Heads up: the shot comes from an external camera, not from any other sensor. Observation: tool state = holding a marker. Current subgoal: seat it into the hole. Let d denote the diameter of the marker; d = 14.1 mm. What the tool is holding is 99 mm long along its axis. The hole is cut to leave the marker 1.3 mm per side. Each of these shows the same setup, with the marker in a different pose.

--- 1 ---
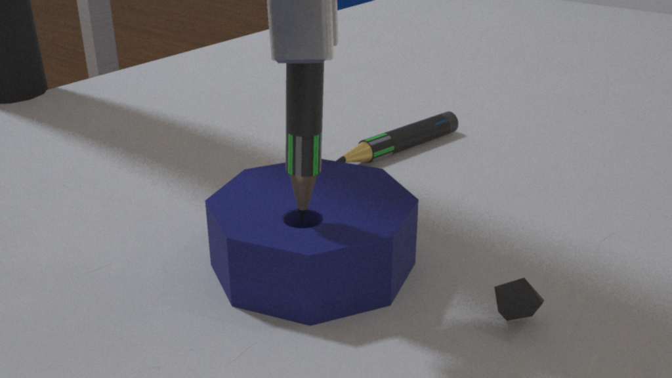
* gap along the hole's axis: 0.2 mm

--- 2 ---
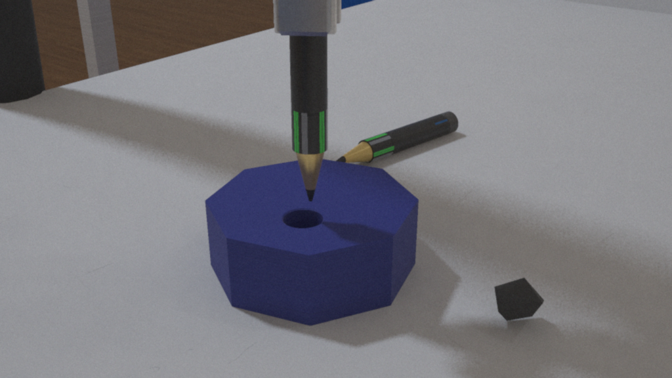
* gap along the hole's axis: 8.0 mm

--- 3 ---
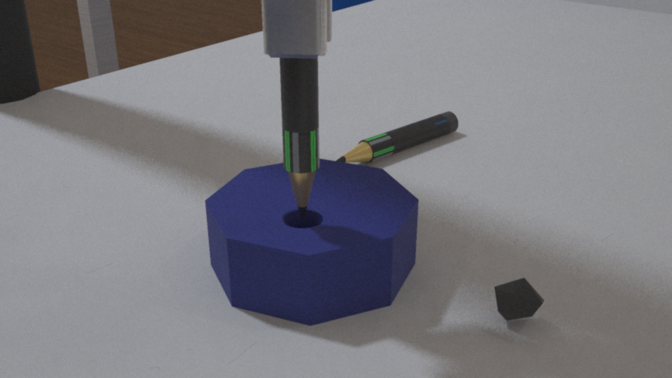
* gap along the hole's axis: 2.3 mm

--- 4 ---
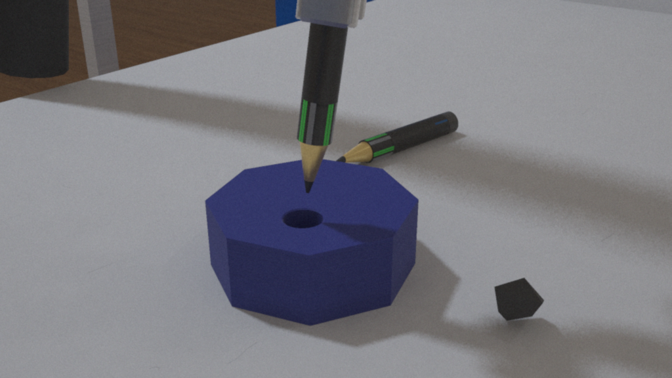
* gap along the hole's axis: 11.6 mm

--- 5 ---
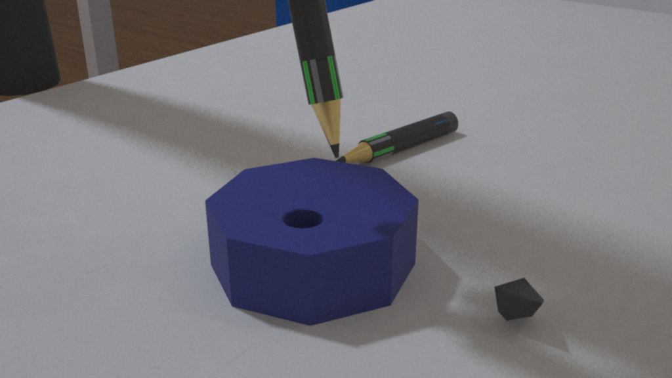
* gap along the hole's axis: 26.3 mm

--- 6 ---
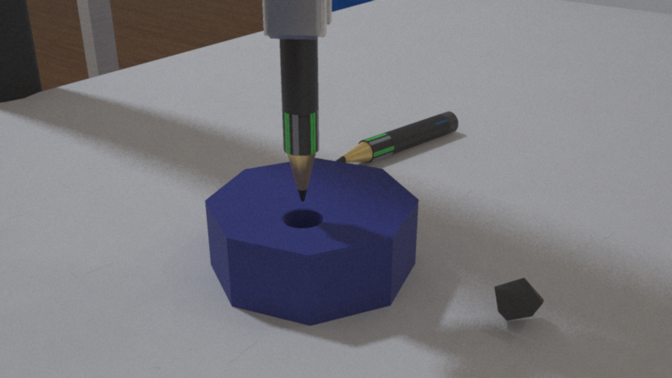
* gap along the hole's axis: 8.0 mm

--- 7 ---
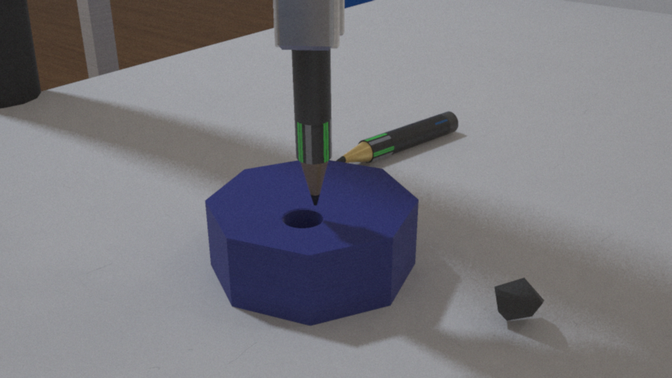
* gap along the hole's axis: 6.3 mm

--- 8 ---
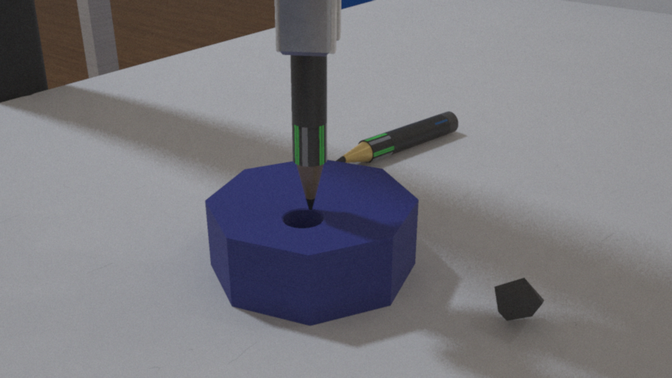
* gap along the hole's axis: 0.2 mm
